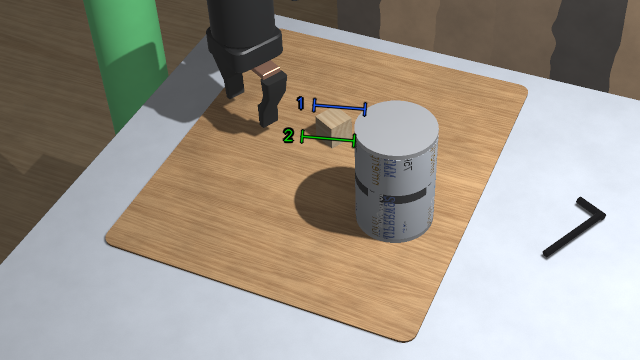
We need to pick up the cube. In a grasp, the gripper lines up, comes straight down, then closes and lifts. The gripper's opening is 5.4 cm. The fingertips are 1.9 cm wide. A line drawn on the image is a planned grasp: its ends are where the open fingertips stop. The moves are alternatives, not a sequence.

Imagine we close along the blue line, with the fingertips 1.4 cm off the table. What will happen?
The fingers miss it, and close on air.

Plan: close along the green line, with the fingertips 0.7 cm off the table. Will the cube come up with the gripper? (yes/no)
no
